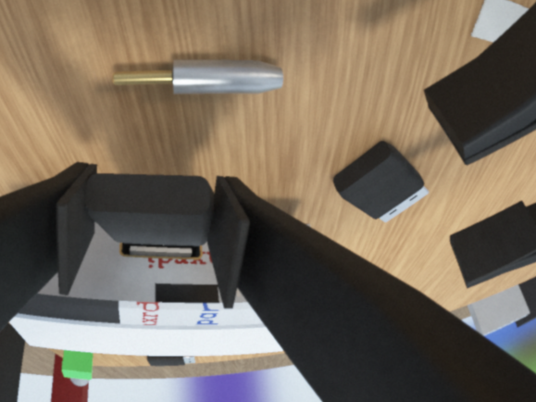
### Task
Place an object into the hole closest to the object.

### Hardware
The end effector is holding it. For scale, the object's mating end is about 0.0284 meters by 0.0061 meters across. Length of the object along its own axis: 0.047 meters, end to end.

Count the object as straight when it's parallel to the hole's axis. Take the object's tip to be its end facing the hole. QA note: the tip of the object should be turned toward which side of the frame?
Left

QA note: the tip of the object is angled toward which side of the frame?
Right

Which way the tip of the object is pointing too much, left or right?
It points too much to the right.

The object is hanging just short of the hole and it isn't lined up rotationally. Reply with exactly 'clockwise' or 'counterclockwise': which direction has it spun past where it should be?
clockwise

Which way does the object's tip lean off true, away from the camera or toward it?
Away
